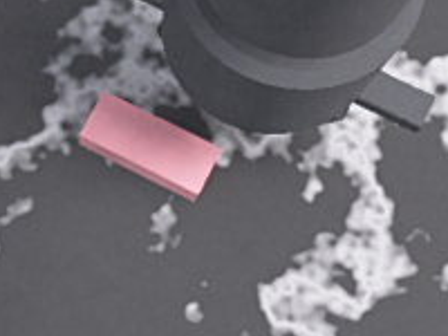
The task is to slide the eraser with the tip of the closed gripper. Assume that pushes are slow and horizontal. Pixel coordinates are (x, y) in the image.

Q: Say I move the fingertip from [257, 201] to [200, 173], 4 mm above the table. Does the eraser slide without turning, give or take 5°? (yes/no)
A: yes
